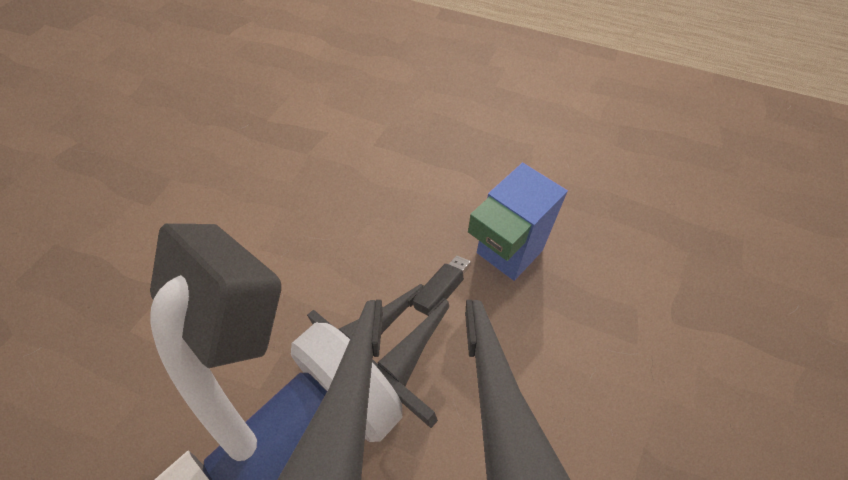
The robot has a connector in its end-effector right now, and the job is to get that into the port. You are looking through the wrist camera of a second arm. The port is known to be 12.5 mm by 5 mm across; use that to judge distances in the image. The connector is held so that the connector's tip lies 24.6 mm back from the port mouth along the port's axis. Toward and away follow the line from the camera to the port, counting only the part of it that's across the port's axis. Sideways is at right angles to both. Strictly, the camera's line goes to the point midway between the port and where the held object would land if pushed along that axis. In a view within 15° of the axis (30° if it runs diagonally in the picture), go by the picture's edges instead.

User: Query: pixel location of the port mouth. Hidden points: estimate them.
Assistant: (494, 244)

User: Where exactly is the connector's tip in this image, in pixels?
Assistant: (463, 260)

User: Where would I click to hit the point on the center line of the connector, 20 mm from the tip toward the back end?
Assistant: (447, 278)

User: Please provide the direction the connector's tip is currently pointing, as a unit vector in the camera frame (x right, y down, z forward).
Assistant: [0.59, -0.60, 0.53]

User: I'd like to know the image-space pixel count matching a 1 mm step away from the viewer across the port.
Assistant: 0.7

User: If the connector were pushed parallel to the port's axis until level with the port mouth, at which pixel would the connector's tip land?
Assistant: (486, 239)

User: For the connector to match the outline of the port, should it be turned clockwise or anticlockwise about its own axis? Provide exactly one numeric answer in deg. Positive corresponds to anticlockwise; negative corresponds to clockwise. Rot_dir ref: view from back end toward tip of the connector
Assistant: -16.5

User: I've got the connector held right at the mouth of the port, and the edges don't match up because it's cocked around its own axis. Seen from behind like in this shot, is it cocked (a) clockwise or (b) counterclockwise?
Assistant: b

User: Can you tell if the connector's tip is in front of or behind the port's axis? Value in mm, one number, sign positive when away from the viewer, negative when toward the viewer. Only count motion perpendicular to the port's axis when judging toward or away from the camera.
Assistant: +3.0

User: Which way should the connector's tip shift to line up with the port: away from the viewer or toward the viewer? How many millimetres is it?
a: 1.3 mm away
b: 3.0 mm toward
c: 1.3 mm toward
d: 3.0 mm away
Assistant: b

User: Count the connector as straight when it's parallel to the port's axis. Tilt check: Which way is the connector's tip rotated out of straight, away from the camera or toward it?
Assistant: The tip is rotated 7.4° away from the camera.

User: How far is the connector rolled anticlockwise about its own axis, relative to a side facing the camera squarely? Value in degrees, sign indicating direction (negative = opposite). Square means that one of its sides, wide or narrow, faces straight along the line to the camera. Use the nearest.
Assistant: +32.6

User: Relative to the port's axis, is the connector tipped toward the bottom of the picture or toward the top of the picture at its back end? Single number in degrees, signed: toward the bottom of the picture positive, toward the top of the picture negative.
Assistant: +4.0

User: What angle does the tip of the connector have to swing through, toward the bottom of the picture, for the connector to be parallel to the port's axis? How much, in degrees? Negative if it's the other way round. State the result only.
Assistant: +4.0

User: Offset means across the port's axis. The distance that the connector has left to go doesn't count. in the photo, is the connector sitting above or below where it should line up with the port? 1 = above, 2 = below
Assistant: 1

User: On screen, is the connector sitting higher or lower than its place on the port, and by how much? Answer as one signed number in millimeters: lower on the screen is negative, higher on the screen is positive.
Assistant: +6.8 mm
